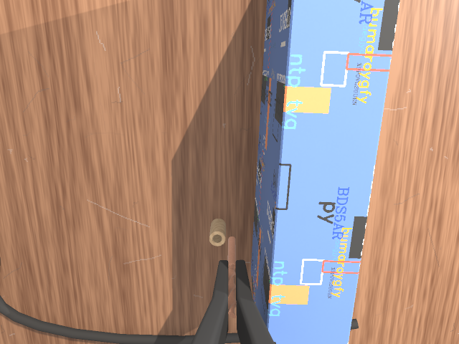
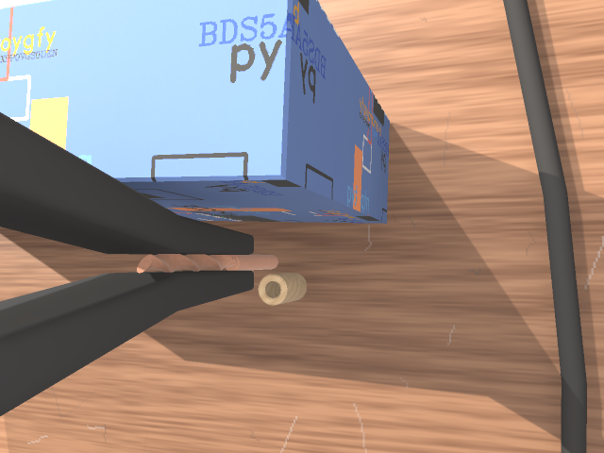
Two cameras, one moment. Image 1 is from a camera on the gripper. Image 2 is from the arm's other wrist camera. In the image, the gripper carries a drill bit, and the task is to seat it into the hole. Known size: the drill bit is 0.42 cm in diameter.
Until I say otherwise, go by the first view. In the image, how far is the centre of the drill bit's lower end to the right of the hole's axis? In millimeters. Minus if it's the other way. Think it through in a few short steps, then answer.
Leading end at (231, 239), hole at (217, 239)
Gap along the axis ≈ 0.2 mm
Pushed straight in, it lands at (231, 239)
Its miss has a component of 14.5 px to the right
Scale that way ≈ 1.78 px/mm
Offset = 14.5 / 1.78 = 8.1 mm
Answer: 8.1
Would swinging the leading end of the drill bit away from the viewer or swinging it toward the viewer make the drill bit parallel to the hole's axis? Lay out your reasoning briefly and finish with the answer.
If it were straight, the drill bit would be seen about 26° from end-on
It's seen about 28° from end-on
Its back end leans 28 - 26 = 2° away from the viewer, so its leading end points toward the viewer
Answer: Away
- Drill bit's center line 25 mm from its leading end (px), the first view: (231, 263)
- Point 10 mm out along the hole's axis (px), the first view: (216, 247)
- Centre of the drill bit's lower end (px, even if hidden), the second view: (272, 262)
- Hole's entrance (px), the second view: (272, 289)
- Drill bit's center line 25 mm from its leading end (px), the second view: (237, 262)
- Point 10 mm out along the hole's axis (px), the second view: (258, 291)
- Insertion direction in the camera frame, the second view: [0.32, 0.06, 0.95]
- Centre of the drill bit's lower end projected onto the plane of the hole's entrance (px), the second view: (272, 262)
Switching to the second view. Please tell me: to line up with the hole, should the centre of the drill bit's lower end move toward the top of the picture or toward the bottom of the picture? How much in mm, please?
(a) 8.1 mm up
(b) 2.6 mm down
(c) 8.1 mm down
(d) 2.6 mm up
c
